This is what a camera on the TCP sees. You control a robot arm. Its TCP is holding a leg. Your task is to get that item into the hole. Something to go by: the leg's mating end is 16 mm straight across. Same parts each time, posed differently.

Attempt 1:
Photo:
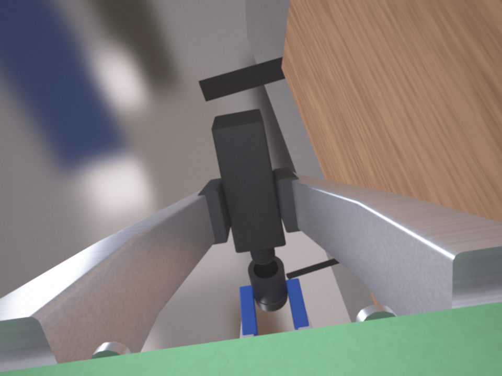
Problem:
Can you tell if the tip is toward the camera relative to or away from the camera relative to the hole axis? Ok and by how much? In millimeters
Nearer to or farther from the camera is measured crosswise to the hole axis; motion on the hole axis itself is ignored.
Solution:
0.0 mm
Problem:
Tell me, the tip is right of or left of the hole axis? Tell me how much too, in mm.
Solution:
0.0 mm
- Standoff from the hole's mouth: 11.8 mm

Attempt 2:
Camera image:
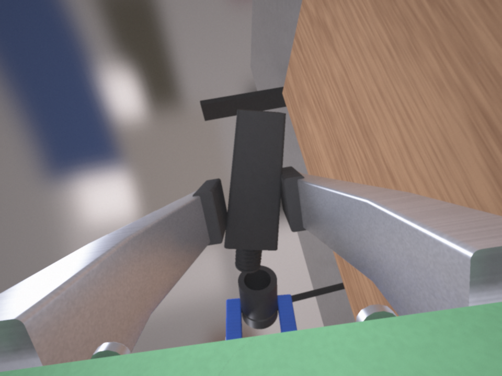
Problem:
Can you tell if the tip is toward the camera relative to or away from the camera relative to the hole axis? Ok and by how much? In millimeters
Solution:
Away, 1.2 mm
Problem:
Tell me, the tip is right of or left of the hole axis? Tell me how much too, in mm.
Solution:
Left, 5.2 mm
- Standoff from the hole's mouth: 10.9 mm

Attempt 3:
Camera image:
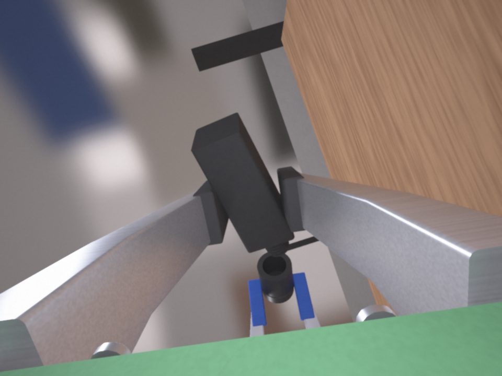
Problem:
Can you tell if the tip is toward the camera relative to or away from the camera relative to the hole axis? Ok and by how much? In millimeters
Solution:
Away, 1.2 mm
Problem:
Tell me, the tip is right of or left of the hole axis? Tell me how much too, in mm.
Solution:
Right, 4.5 mm
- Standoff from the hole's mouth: 17.7 mm

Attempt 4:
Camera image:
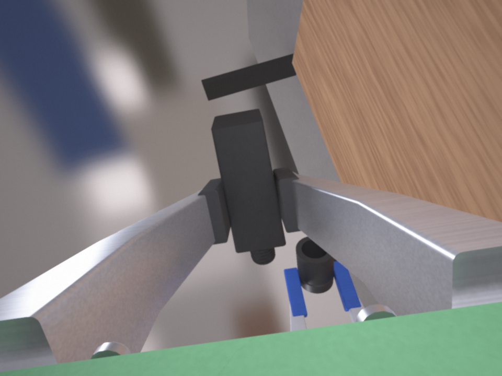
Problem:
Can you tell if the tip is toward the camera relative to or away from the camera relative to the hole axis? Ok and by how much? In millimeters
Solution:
Toward, 6.4 mm
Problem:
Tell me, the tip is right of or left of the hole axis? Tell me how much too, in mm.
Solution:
Left, 33.2 mm
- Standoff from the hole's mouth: 3.7 mm

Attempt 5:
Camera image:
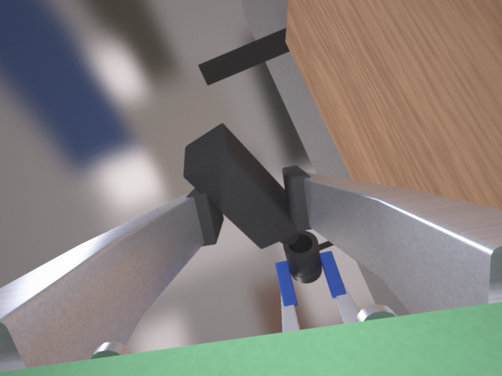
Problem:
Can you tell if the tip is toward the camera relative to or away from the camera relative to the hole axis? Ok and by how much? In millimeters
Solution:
0.0 mm
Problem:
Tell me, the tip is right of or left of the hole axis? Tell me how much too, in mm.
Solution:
Left, 6.2 mm
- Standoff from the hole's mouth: 11.1 mm

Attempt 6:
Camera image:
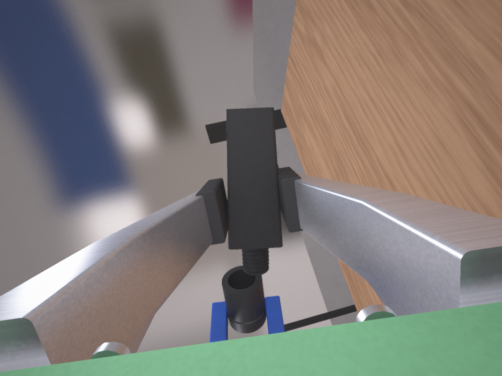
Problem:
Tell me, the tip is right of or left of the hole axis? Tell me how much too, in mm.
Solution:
Right, 9.3 mm
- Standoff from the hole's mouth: 6.1 mm

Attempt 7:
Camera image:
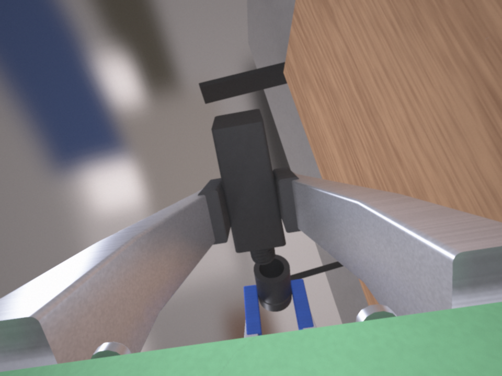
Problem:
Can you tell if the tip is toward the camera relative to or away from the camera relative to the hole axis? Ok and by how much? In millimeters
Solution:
Toward, 0.2 mm
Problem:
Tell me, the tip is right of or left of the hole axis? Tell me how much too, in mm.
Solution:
Left, 4.3 mm
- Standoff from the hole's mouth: 12.2 mm

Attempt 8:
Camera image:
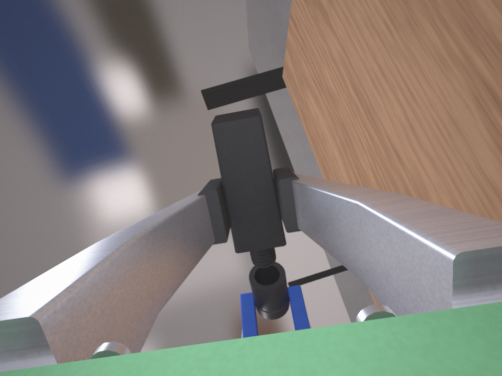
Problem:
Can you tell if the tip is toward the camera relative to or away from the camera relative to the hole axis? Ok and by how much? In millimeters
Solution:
Toward, 0.2 mm
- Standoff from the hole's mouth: 14.3 mm
